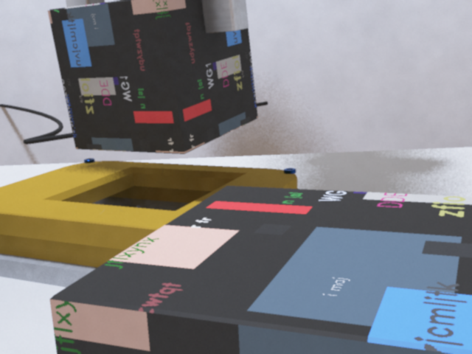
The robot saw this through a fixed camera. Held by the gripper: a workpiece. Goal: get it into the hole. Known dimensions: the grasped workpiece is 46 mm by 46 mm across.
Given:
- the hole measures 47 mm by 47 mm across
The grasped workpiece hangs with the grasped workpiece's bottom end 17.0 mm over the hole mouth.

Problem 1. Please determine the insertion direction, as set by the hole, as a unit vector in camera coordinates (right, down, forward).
[0.05, 0.97, 0.24]
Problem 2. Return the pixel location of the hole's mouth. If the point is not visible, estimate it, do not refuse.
(149, 185)
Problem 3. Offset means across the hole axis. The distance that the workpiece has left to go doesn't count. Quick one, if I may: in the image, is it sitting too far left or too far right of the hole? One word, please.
right
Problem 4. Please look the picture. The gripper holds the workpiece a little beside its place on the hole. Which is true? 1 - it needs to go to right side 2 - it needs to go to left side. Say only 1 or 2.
2
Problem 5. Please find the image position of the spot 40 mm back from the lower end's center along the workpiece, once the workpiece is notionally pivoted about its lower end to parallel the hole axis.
(160, 16)
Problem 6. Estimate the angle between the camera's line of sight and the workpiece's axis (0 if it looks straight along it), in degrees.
78 degrees
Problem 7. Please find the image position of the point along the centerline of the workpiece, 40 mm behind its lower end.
(151, 16)
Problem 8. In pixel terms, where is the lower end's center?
(169, 133)
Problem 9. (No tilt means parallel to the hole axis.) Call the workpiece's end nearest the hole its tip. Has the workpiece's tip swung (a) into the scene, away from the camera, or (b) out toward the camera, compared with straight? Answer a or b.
a
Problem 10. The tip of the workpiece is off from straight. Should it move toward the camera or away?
toward
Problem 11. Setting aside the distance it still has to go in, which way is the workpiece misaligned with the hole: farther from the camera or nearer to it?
Farther
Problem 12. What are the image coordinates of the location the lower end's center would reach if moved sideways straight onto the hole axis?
(145, 137)
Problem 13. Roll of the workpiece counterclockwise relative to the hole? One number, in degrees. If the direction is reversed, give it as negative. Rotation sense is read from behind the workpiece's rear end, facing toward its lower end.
-6
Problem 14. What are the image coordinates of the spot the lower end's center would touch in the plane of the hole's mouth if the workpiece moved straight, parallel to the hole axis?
(173, 180)
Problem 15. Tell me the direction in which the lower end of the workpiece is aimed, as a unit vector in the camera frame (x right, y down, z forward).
[0.12, 0.95, 0.30]
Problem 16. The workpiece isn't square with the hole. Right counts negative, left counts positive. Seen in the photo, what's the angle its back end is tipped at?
4°
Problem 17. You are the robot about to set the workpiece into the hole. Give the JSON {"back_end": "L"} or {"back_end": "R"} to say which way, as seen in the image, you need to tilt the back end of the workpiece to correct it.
{"back_end": "R"}
